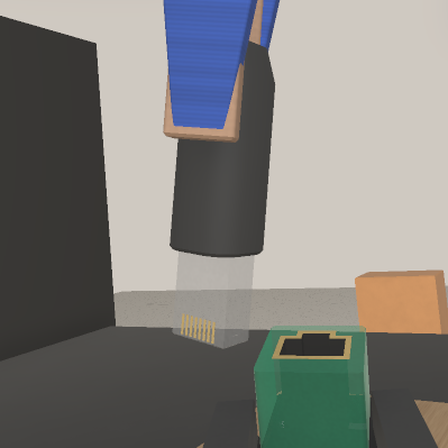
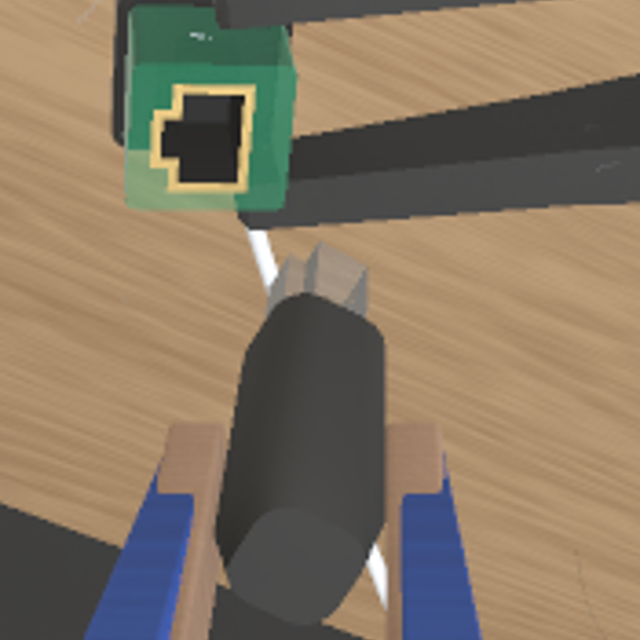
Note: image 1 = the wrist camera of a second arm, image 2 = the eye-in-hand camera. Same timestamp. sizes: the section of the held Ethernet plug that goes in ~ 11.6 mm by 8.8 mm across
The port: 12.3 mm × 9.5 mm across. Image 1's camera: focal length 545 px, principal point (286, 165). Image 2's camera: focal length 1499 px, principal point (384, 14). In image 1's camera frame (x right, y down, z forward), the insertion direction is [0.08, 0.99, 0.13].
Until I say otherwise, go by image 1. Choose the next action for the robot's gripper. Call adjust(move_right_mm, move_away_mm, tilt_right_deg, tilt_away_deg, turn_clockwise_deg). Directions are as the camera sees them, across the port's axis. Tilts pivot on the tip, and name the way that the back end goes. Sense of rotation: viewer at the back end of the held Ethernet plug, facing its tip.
adjust(18.6, 9.4, -9, -9, -25)
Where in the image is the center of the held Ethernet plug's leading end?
(210, 337)
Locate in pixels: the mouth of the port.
(313, 346)
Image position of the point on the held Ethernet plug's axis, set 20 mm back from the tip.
(218, 222)
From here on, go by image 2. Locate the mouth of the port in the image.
(210, 139)
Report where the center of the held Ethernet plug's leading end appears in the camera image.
(319, 289)
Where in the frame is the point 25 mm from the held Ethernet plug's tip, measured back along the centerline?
(309, 404)
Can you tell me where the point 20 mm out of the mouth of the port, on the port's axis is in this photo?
(223, 232)
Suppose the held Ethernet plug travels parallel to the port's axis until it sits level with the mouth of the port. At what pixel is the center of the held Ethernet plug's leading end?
(310, 250)
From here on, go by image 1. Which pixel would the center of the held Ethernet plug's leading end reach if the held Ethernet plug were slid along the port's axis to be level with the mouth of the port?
(214, 382)
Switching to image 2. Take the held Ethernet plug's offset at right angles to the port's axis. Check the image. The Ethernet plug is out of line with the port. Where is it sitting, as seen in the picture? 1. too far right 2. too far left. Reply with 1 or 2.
1
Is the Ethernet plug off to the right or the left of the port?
It's off to the right.
